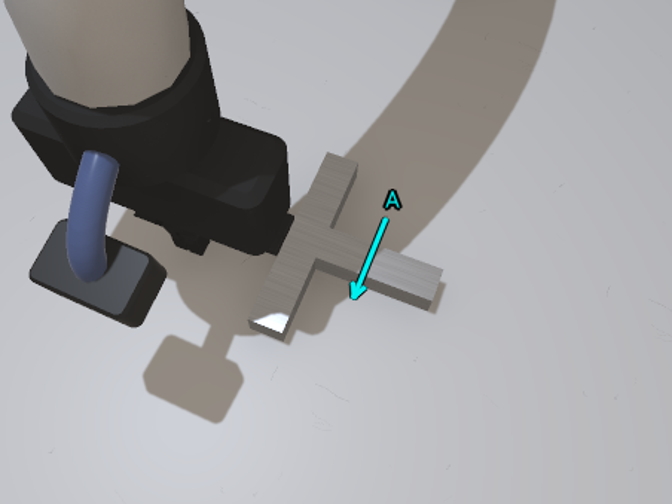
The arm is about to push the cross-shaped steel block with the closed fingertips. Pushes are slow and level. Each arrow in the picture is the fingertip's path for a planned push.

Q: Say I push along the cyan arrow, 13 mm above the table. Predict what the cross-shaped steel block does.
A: It slides, and turns clockwise by about 25° (seen from above).
